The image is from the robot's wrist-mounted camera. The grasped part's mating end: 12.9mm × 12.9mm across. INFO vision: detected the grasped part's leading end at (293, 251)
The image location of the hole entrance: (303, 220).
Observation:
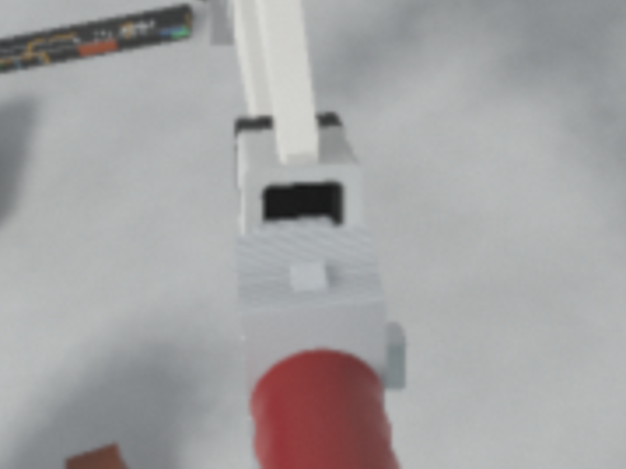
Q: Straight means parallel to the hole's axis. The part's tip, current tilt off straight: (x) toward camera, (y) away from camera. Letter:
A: x

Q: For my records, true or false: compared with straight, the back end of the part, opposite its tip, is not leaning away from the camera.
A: False

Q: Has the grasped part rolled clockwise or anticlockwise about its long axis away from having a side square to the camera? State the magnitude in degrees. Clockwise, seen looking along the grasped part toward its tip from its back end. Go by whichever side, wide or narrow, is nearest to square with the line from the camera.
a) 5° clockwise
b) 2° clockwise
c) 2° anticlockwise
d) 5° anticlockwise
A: a

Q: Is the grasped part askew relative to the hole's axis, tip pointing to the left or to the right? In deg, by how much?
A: 3° right
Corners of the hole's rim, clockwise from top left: (260, 184), (344, 179), (344, 255), (263, 260)
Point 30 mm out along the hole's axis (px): (325, 302)
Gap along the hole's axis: 0.0115 m
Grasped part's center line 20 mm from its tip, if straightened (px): (307, 309)
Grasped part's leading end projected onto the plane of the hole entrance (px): (287, 222)
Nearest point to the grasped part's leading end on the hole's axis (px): (311, 249)
